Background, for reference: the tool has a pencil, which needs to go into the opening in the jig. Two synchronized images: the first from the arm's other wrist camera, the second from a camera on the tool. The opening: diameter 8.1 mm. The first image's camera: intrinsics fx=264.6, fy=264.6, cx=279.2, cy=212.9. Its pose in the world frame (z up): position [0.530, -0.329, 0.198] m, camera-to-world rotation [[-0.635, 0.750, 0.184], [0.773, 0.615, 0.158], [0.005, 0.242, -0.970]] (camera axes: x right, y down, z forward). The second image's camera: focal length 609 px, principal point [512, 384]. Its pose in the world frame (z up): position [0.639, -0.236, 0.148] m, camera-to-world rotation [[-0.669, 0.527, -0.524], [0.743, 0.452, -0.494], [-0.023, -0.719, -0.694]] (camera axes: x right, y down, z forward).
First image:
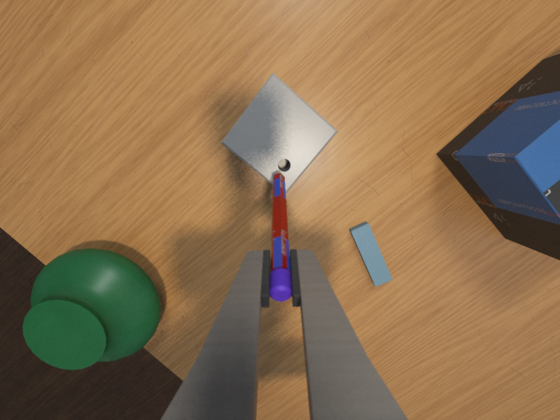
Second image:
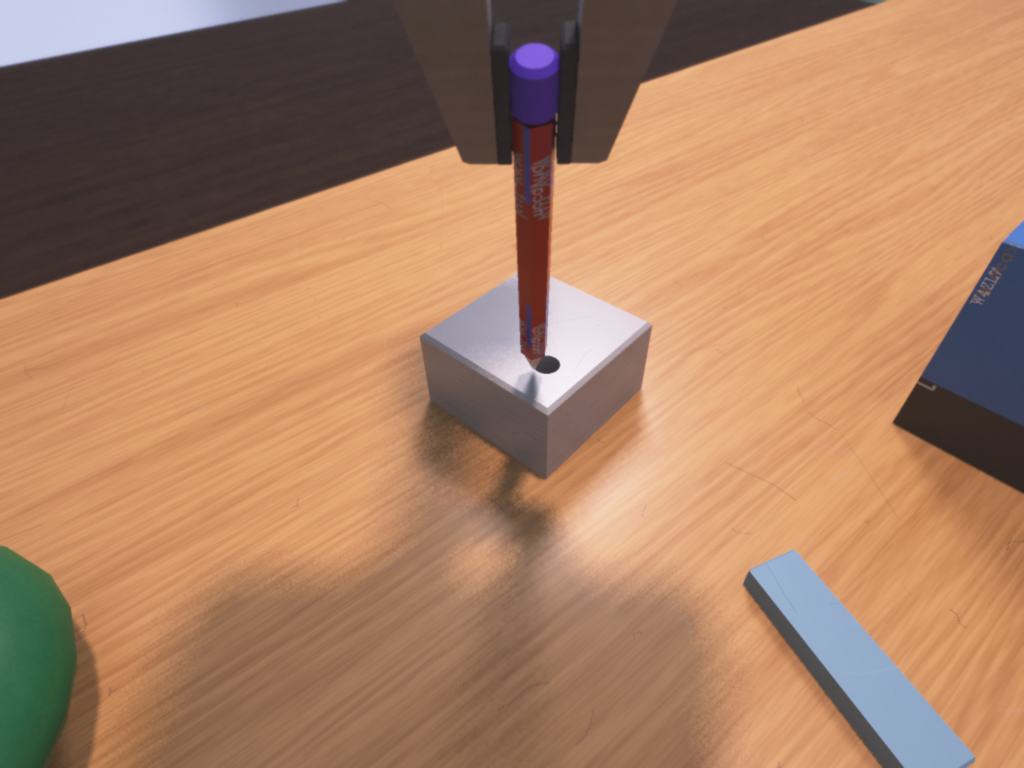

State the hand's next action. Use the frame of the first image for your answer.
Tilt the pencil's tail end 20° up in the image, pivoting on its leading end. Shift the pencil 3.6 mm right and 3.0 mm up in the image. Then push it straight in.
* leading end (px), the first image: [278, 170]
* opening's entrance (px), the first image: [284, 165]
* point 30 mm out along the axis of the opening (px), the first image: [285, 169]
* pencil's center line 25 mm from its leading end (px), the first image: [278, 189]
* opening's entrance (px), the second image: [546, 364]
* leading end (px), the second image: [533, 368]
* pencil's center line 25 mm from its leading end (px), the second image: [533, 321]
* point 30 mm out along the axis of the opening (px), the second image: [548, 277]
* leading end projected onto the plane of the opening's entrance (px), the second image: [533, 371]
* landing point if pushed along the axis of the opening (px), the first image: [278, 170]
